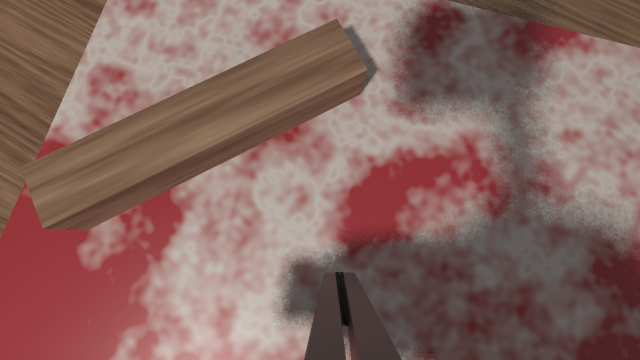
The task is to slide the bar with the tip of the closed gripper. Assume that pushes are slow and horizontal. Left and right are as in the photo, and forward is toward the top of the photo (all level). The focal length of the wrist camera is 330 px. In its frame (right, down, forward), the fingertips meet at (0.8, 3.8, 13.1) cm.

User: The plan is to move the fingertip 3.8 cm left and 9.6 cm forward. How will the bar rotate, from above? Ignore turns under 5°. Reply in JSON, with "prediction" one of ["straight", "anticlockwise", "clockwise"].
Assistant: {"prediction": "anticlockwise"}

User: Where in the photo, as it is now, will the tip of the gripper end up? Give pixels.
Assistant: (252, 55)

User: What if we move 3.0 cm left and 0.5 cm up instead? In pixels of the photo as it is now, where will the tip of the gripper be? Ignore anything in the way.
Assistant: (261, 277)
